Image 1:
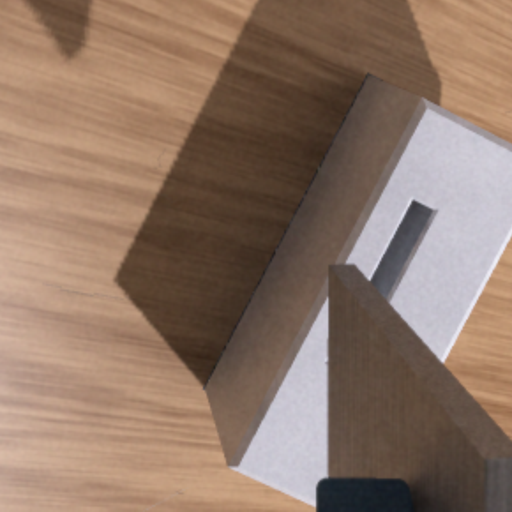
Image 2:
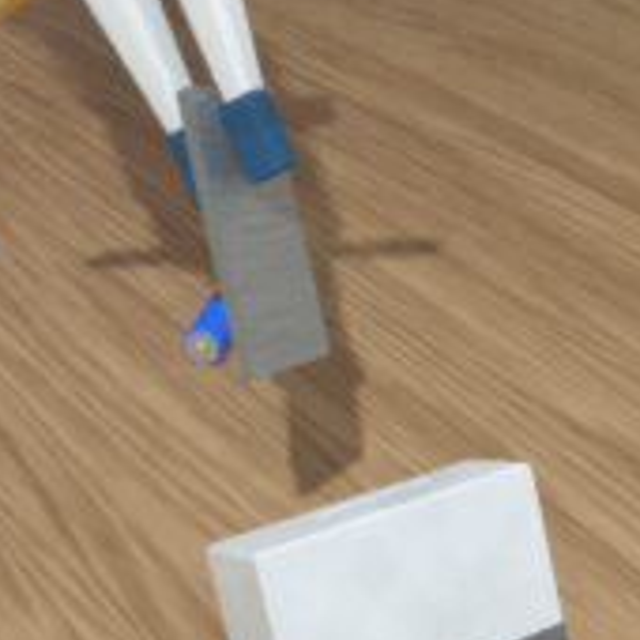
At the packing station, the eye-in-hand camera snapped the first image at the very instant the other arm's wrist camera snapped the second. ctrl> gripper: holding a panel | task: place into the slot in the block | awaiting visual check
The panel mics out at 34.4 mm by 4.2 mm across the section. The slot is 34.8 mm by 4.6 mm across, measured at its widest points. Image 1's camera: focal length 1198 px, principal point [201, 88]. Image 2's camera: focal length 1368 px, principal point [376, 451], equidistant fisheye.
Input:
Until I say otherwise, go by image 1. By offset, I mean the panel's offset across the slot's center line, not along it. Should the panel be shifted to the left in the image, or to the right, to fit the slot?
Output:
It should be shifted to the right.
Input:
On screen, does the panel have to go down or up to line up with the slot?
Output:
Up
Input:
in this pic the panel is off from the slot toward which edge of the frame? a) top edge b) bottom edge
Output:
b
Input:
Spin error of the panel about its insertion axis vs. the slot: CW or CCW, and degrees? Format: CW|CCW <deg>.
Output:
CCW 27.8
